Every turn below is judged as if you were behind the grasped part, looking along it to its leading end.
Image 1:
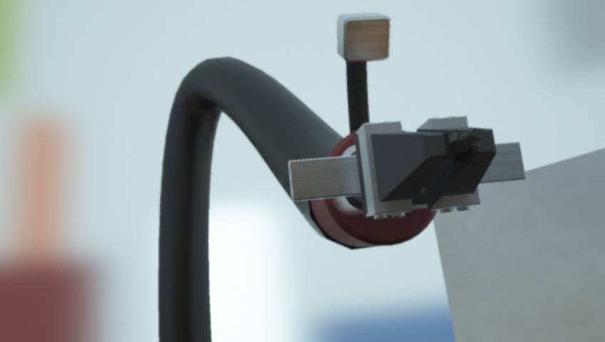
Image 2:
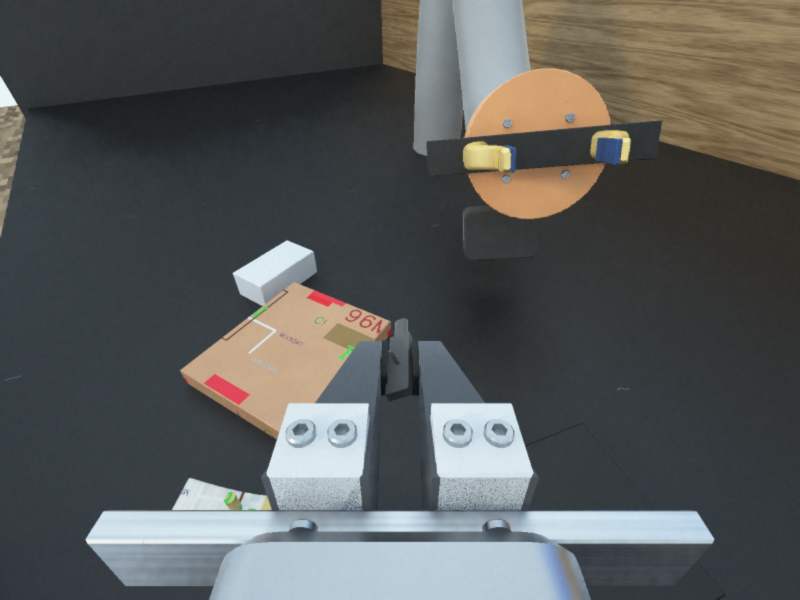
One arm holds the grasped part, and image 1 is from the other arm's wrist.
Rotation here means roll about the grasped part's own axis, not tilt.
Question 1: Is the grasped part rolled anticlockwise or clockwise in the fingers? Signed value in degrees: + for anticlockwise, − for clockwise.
+24

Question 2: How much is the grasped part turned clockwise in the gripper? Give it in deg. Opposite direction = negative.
-24
